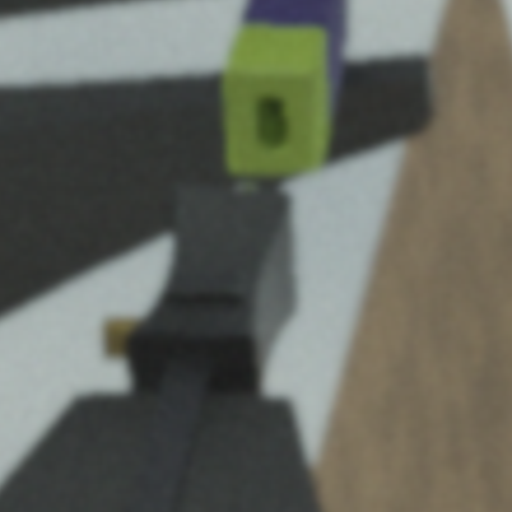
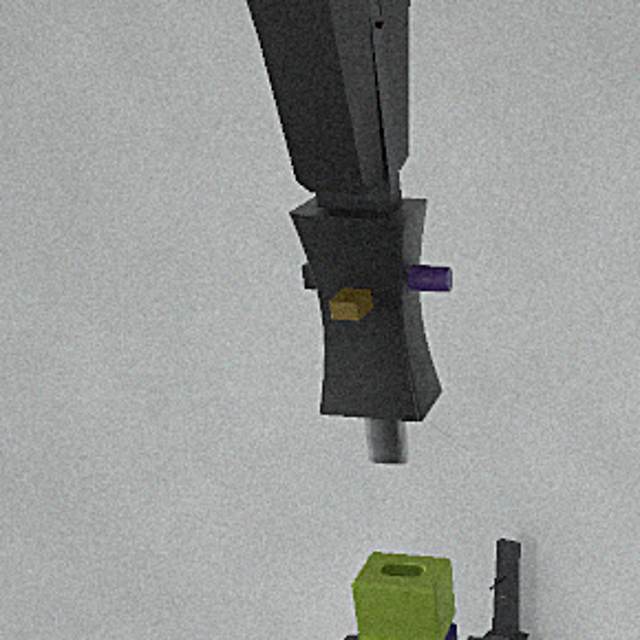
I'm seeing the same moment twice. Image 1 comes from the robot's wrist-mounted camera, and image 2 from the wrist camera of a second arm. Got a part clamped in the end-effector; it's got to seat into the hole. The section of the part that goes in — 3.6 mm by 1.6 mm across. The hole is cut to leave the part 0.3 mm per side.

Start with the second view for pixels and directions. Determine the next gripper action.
It's lined up and straight, so push it straight in.
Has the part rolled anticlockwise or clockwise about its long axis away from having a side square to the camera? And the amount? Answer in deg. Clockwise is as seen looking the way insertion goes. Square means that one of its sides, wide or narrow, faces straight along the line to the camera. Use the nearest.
20° clockwise
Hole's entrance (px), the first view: [271, 123]
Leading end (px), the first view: [248, 207]
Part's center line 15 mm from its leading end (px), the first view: [213, 338]
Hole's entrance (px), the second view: [401, 569]
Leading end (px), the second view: [389, 460]
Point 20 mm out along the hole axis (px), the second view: [378, 366]
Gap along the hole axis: 11.4 mm
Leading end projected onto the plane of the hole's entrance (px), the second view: [401, 569]
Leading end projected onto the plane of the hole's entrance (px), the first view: [271, 123]
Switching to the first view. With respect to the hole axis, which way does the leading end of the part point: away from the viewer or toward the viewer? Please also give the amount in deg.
0°
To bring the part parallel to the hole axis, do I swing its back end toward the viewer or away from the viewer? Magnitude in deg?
0°
